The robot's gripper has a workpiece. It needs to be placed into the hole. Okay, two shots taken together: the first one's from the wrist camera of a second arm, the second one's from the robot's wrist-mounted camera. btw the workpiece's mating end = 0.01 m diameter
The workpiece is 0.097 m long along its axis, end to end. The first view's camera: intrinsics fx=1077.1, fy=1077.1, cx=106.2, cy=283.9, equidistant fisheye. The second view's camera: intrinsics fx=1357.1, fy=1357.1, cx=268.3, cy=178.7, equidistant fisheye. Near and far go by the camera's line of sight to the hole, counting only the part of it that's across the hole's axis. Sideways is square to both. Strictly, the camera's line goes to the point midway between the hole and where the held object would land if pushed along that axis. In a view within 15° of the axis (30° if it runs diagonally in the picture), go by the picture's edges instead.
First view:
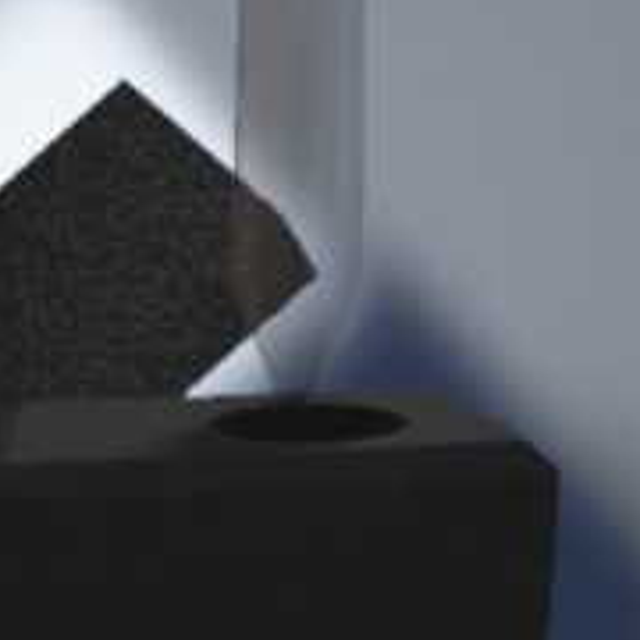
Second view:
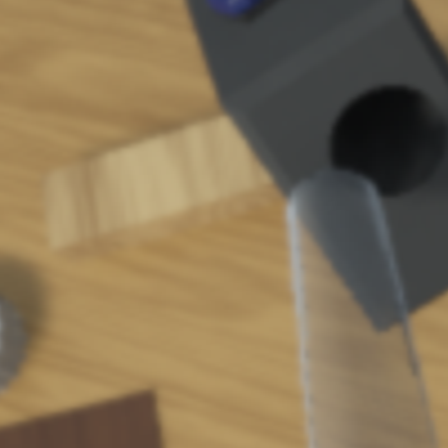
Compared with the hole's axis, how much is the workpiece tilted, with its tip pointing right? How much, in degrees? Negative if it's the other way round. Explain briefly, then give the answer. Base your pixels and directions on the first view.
Tip at (292, 397)
20 mm back along its center line: (299, 136)
If it were straight, that would be at (287, 132)
The difference has a component of 11.8 px right
At about 13.1 px/mm, that's 11.8 / 13.1 = 0.9 mm
Its back end leans asin(0.9 / 20) = 3° that way, so its tip points left
Final answer: -3

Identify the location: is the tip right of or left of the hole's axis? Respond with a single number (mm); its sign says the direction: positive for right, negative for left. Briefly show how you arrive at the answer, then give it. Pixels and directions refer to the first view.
Tip at (292, 397), hole at (309, 421)
Gap along the axis ≈ 0.3 mm
Pushed straight in, it lands at (292, 401)
Its miss has a component of 16.9 px left
Scale that way ≈ 13.71 px/mm
Offset = 16.9 / 13.71 = 1.2 mm
Final answer: -1.2

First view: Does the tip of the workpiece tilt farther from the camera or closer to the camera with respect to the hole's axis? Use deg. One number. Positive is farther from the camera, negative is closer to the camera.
-6

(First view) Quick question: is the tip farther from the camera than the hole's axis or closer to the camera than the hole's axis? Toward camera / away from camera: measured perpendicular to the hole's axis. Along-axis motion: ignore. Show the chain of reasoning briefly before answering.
The first view: tip at (292, 397), hole at (309, 421)
The second view: tip at (328, 178), hole at (388, 142)
Let g be the gap along the axis, d the offset away from the first view's camera, and s the offset to the right in the first view
s ≈ -1.2 mm
In the first view it looks 1.9 mm out along the axis: 0.98 g + 0.2 d = 1.9
In the second view it looks -7.9 mm across the axis (right is positive): -0.98 d + 0.18 s = -7.9
Solving: g = 0.3 mm, d = 7.8 mm
Final answer: farther
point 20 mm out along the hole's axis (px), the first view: (305, 129)
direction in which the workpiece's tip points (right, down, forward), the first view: [-0.04, 1.00, -0.03]
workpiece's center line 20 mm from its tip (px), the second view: (342, 260)
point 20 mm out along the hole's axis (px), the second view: (435, 218)
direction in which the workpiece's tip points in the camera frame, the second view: [-0.03, -0.40, 0.91]
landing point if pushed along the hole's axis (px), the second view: (328, 177)

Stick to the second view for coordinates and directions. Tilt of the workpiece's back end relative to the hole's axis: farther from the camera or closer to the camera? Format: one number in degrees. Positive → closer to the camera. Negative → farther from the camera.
+3

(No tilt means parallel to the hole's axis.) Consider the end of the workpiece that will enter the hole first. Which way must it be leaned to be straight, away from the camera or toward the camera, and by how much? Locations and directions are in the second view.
Toward the camera, 3°
